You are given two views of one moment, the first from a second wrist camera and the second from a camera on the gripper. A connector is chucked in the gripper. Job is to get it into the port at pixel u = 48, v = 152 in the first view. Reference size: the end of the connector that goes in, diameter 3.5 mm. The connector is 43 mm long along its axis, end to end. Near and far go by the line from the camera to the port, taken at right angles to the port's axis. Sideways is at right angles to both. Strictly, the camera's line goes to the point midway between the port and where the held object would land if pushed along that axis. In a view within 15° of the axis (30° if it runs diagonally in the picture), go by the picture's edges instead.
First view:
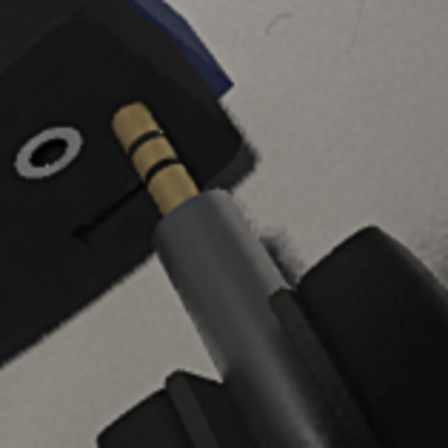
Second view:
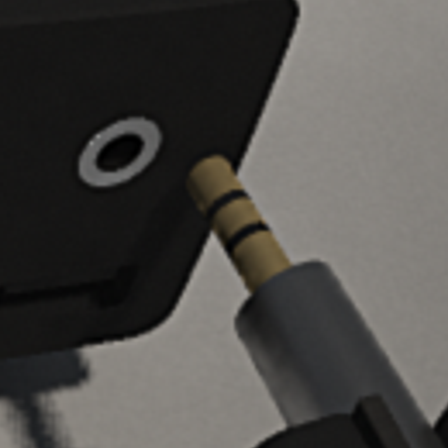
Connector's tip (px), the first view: [127, 114]
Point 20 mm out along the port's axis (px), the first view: [130, 316]
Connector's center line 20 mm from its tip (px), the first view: [222, 273]
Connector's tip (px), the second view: [204, 170]
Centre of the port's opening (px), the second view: [119, 152]
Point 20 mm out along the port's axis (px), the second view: [230, 353]
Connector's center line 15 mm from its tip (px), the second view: [290, 311]
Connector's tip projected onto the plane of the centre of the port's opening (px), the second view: [198, 161]
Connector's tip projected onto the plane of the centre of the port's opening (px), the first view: [122, 106]

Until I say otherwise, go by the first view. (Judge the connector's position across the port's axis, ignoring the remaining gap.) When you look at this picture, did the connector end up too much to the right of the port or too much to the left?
right

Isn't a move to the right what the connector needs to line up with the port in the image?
No

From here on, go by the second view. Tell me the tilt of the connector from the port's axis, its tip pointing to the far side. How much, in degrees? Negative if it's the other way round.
0
